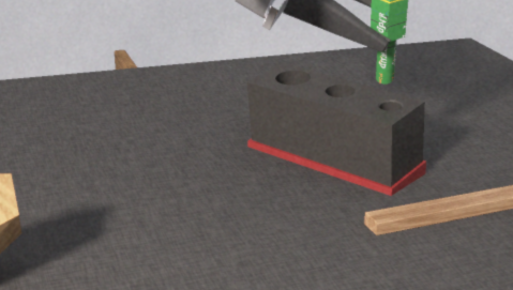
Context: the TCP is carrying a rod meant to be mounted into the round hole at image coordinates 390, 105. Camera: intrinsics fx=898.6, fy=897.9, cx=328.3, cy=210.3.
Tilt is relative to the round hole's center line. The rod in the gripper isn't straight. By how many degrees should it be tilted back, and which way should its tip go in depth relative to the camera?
18°, tip toward the camera
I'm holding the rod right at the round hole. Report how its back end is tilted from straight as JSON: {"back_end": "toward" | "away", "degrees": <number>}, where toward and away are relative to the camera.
{"back_end": "toward", "degrees": 18}
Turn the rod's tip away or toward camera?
toward
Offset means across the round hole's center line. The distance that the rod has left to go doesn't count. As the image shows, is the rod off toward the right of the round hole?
No
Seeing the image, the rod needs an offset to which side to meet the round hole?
The right
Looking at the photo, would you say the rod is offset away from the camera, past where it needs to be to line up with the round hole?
Yes
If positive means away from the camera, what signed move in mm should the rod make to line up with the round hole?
-16.2 mm
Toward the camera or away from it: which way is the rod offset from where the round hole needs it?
Away
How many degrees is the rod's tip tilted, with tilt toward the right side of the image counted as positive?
-2°
